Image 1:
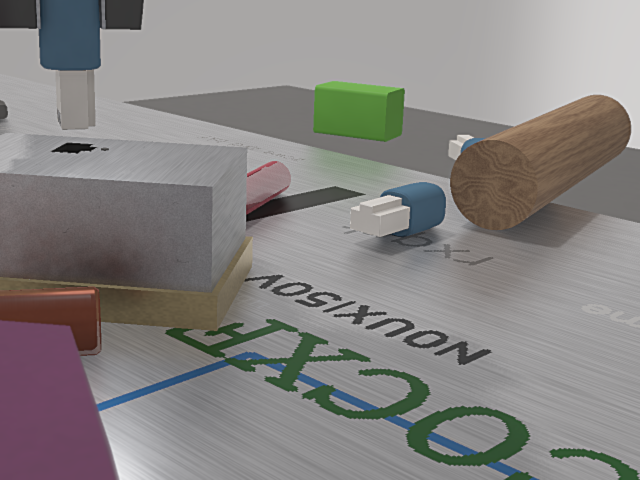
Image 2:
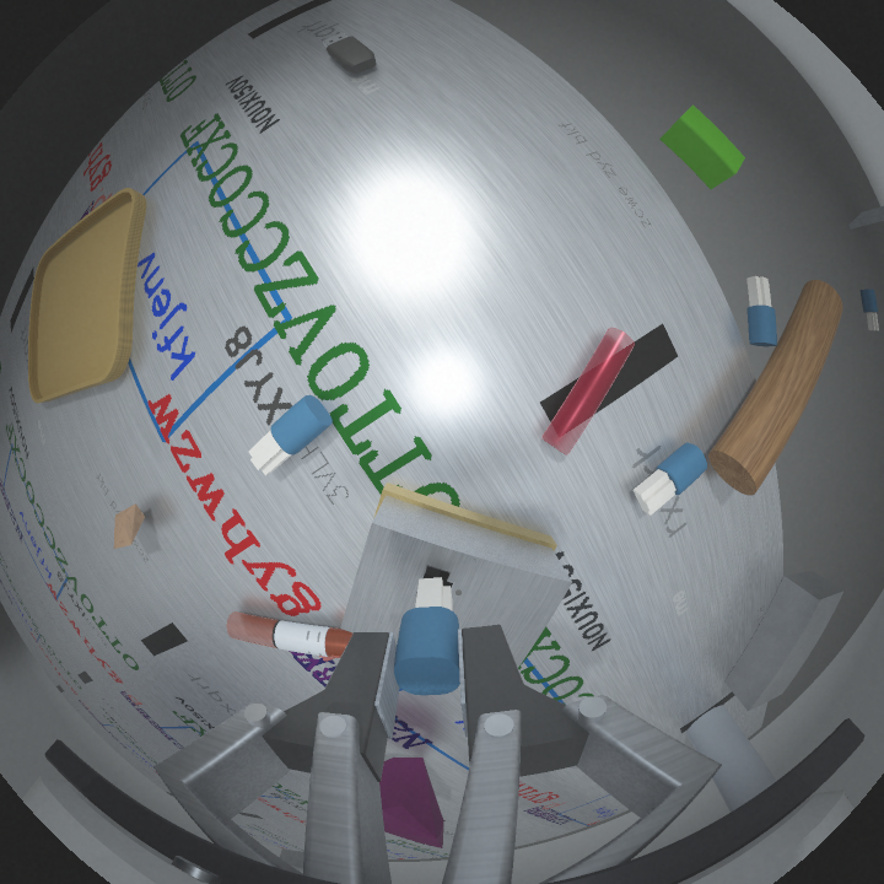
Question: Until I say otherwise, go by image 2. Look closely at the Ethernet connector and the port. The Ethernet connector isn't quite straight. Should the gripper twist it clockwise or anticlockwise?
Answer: clockwise

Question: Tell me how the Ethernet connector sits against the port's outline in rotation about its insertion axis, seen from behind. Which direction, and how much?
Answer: Counterclockwise, 26 degrees
